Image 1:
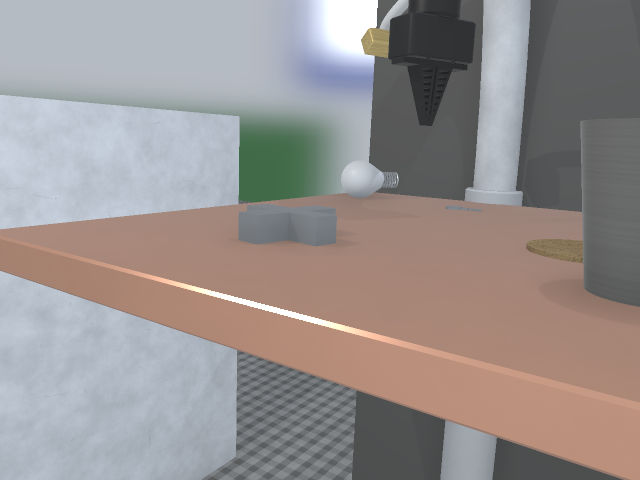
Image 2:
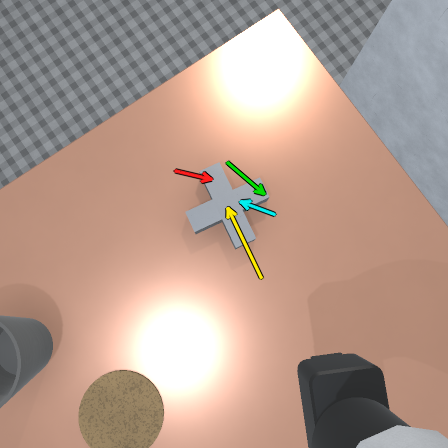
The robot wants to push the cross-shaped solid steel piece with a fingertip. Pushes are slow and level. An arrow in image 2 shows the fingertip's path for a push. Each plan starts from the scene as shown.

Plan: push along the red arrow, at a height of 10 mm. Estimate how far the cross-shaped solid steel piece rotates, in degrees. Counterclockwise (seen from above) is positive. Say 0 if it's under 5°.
-12

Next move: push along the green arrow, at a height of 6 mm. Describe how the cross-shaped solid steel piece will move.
It slides, and turns clockwise by about 25° (seen from above).
